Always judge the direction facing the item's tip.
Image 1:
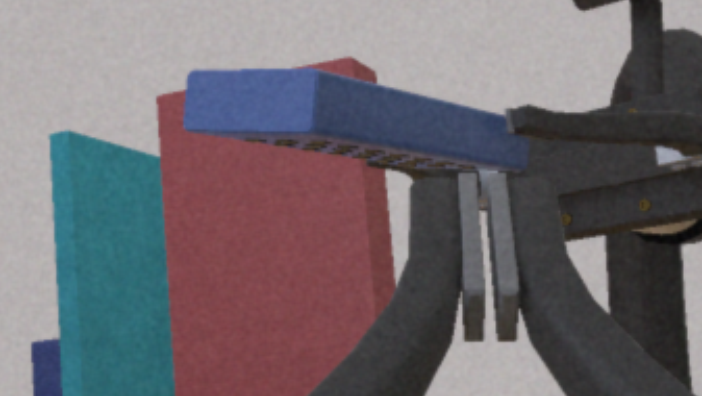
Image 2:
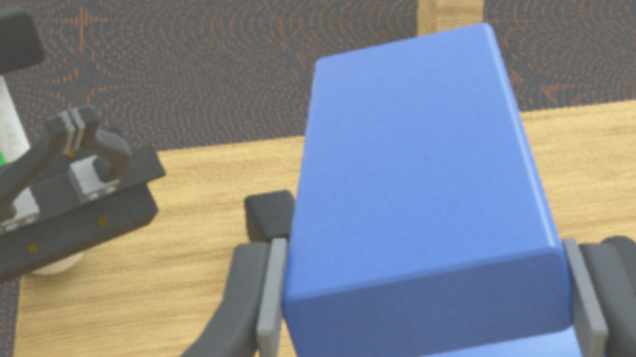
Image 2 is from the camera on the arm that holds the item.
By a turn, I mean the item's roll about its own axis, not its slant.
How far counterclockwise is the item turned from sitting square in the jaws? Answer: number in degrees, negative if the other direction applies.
-13
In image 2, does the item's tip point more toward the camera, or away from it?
Away
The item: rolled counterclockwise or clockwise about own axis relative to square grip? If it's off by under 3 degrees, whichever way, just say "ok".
Clockwise
